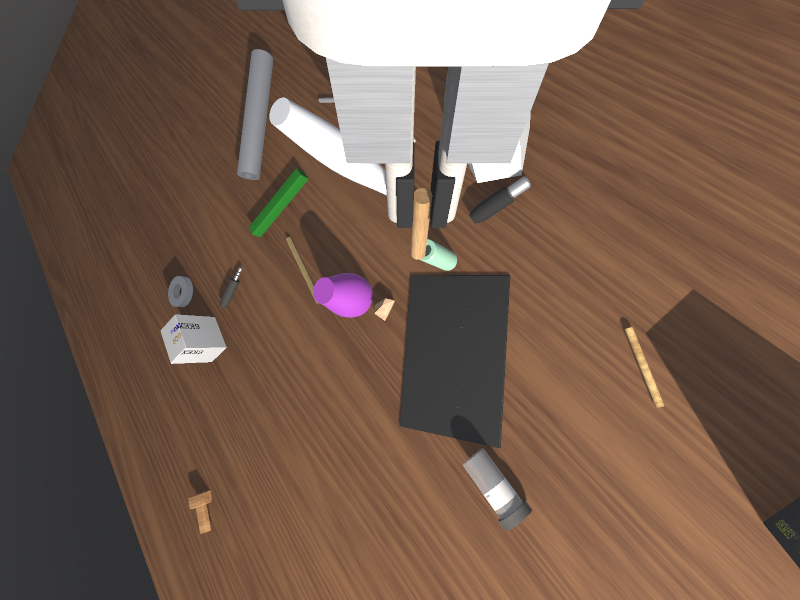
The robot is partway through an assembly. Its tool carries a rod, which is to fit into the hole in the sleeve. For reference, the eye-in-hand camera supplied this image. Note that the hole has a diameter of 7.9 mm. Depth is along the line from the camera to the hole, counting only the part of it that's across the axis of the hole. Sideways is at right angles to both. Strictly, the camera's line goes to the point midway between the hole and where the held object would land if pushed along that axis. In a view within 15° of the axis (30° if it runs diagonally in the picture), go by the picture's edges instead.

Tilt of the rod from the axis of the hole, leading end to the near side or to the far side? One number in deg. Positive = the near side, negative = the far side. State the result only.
-19
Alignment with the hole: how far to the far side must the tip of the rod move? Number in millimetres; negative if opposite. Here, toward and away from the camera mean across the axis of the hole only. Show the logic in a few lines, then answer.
Leading end at (418, 252), hole at (425, 249)
Gap along the axis ≈ 44.2 mm
Pushed straight in, it lands at (450, 267)
Its miss has a component of 30.7 px to the near side
Scale that way ≈ 1.44 px/mm
Offset = 30.7 / 1.44 = 21.3 mm
Final answer: 21.3
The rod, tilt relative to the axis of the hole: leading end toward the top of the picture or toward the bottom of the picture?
down
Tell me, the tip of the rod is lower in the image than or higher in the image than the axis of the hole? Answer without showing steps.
lower
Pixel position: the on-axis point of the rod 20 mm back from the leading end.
(419, 232)
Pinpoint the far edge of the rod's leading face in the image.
(412, 249)
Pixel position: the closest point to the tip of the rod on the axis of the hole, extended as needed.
(389, 232)
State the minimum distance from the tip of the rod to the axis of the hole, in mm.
21.6
